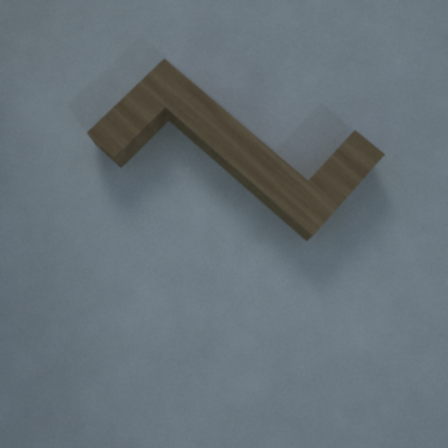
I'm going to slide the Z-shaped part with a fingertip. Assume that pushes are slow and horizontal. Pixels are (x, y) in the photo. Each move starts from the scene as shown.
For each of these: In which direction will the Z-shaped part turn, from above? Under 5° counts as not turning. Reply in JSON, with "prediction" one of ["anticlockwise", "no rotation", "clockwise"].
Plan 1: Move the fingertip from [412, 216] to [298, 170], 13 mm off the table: {"prediction": "no rotation"}
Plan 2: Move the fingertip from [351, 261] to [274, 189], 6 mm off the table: {"prediction": "no rotation"}
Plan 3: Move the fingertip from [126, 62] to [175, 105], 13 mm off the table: {"prediction": "no rotation"}
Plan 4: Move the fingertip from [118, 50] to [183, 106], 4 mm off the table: {"prediction": "no rotation"}
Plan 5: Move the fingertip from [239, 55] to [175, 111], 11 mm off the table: {"prediction": "anticlockwise"}
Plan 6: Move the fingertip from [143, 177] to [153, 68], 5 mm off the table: {"prediction": "clockwise"}
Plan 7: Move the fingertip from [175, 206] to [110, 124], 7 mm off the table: {"prediction": "clockwise"}
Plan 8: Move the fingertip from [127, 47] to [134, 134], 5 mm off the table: {"prediction": "anticlockwise"}
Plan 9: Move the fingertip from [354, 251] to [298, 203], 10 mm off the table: {"prediction": "no rotation"}
